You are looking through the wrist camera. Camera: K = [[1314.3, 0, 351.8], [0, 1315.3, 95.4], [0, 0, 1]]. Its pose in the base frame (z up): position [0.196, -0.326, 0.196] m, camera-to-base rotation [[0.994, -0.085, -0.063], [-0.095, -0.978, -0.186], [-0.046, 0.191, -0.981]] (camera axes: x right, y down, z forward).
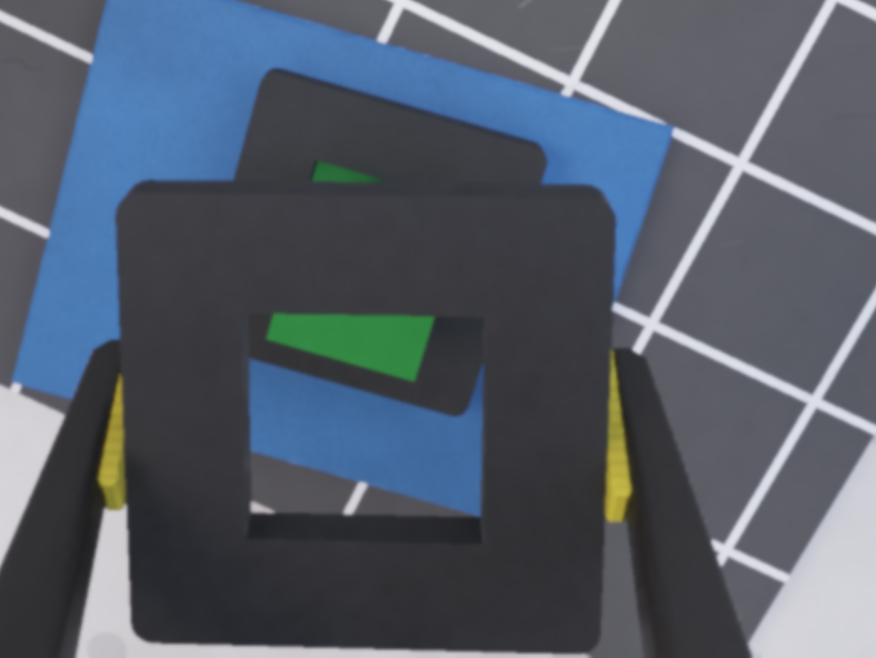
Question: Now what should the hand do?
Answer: Twist the grasped part 16° clockwise, as seen from its tail end. Shift the grasped part 1.8 mm left and 7.8 mm to the far side. Then guide it straight on.

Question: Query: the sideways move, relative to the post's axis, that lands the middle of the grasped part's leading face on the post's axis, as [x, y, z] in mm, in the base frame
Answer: [-3.2, -7.4, 0.0]

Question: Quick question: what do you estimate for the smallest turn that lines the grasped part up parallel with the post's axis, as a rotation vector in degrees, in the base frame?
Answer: [0, 0, 0]

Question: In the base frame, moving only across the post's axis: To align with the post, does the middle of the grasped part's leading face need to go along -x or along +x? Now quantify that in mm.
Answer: 3.2 mm -x
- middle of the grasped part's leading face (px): [365, 407]
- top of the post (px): [361, 289]
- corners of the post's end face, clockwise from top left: [307, 196], [458, 239], [414, 381], [266, 339]
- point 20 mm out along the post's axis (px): [355, 345]
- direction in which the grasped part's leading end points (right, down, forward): [0.05, -0.19, 0.98]
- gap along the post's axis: 54.3 mm
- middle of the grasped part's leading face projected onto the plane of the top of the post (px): [380, 235]
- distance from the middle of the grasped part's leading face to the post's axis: 8.0 mm
